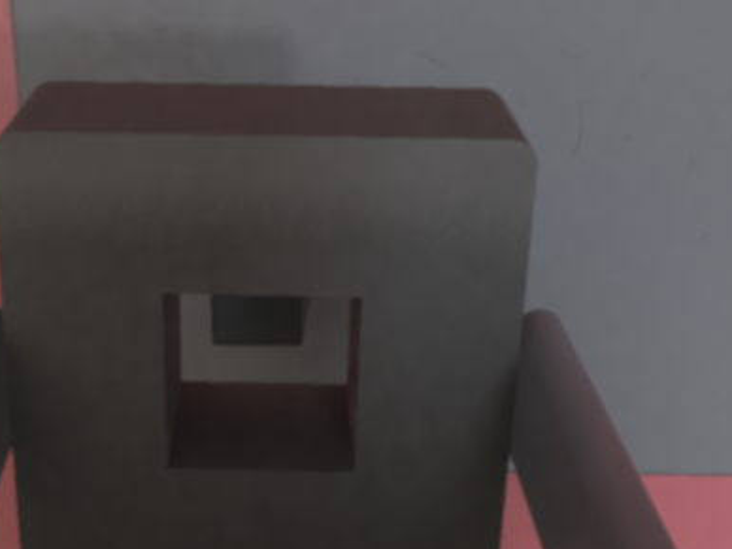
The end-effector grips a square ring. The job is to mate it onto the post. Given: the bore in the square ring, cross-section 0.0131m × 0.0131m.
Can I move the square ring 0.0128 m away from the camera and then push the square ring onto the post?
Not yet. Swing the square ring's tail end 4.6° left and 3.8° toward the camera, pivoting on its leading end. Twist it 2.1° counterclockwise, as seen from its tail end. Then make that move, and push it straight on.
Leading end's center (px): (265, 305)
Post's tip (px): (255, 304)
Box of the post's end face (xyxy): [214, 266, 295, 342]
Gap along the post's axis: 0.0396 m
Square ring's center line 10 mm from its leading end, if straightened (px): (253, 347)
